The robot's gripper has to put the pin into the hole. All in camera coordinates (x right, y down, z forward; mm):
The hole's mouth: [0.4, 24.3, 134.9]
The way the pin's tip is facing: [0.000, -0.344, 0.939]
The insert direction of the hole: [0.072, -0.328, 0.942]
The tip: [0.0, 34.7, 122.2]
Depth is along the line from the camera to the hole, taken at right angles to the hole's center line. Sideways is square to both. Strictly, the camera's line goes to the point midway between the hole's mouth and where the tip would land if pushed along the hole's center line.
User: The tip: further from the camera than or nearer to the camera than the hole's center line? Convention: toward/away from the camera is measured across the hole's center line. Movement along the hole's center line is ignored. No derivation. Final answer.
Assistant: further
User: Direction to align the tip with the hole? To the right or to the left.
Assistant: left
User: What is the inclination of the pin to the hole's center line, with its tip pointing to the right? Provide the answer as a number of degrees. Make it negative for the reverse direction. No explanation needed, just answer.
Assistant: -4
